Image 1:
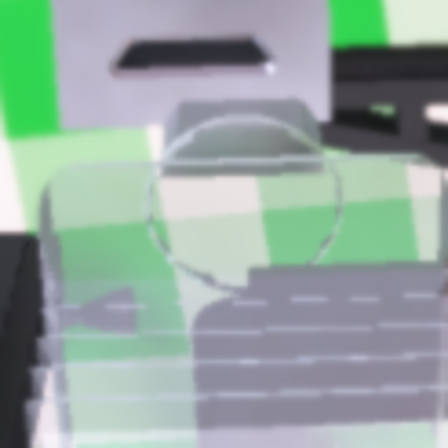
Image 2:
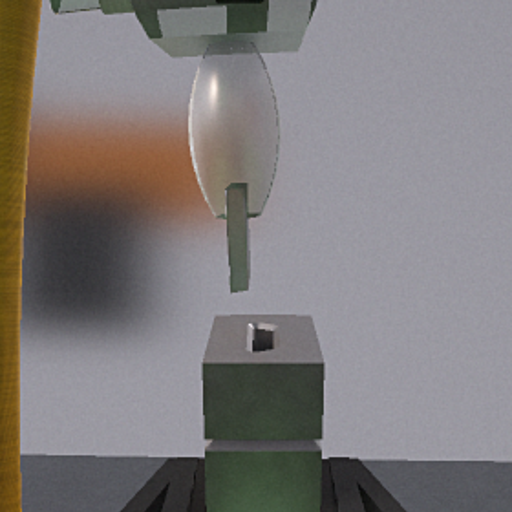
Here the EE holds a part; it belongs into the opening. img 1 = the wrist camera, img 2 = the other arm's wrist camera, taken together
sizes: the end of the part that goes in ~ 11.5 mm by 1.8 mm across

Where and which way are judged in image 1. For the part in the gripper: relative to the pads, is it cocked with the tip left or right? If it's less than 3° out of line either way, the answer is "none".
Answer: none

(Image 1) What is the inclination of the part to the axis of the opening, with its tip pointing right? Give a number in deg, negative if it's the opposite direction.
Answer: 0

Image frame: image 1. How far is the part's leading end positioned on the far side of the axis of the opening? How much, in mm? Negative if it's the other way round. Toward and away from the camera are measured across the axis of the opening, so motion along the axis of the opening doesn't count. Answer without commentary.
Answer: 2.0

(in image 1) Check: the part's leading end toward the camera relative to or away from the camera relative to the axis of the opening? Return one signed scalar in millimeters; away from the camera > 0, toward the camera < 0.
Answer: 2.0

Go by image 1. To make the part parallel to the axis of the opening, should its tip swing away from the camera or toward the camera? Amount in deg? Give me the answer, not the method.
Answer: Away, 2°

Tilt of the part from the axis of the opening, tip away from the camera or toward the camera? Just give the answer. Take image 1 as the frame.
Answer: Toward

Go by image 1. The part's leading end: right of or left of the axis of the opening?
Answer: Right

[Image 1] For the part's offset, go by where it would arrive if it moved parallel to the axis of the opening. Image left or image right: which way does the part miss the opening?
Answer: Image right
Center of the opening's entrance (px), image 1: (192, 55)
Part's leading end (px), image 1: (239, 110)
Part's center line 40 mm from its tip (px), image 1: (252, 403)
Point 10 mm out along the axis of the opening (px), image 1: (189, 99)
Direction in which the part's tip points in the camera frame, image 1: [-0.04, -0.44, 0.90]
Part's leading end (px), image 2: (241, 282)
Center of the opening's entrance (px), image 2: (263, 336)
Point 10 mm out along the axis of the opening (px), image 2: (263, 244)
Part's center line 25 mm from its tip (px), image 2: (230, 35)
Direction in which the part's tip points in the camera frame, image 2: [0.04, 0.93, 0.37]
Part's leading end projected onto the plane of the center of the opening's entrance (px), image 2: (241, 344)
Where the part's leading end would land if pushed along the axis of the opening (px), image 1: (239, 81)

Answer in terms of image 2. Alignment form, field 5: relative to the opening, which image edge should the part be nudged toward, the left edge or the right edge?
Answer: Right edge

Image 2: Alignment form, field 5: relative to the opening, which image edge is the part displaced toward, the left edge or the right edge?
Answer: Left edge

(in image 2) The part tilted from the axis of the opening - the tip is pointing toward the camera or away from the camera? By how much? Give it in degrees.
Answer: 0°
